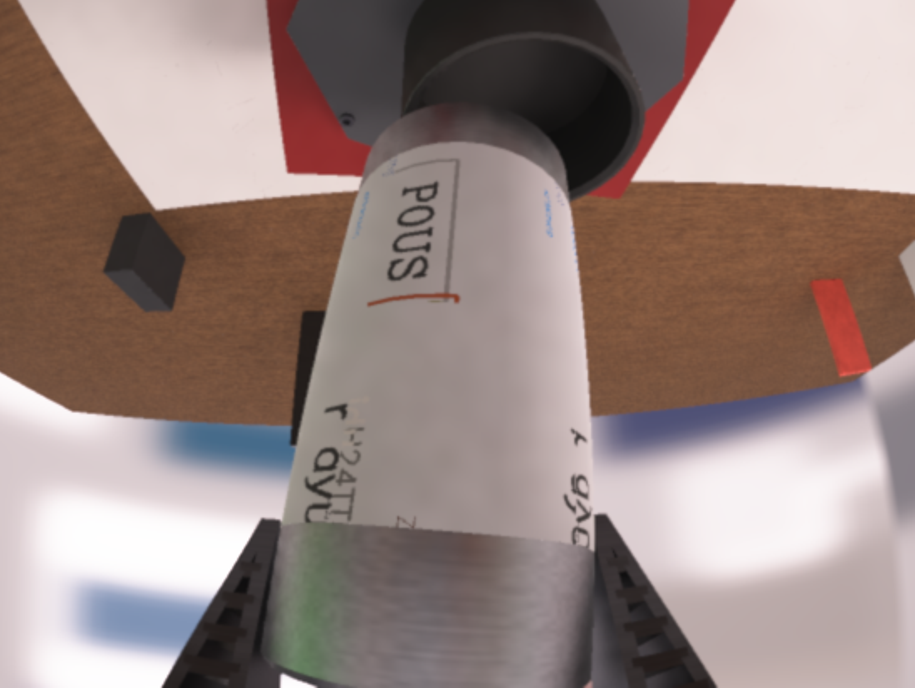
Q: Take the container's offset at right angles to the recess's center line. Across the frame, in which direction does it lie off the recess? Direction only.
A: left

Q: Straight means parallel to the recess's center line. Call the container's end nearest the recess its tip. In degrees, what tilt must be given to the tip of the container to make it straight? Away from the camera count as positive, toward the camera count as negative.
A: -8°

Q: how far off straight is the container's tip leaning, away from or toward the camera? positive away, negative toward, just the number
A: +8°

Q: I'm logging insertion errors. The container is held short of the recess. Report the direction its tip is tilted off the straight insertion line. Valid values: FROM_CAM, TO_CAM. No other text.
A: FROM_CAM

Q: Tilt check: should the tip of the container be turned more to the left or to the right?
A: left

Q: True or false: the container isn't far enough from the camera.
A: False

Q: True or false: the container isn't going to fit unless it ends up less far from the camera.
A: True
